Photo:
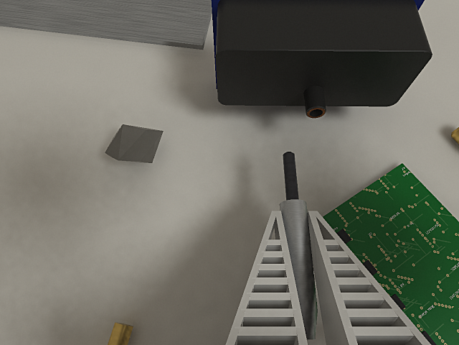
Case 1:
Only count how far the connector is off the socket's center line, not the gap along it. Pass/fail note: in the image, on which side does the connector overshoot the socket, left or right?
Left

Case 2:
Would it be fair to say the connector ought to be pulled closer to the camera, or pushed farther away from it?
pushed
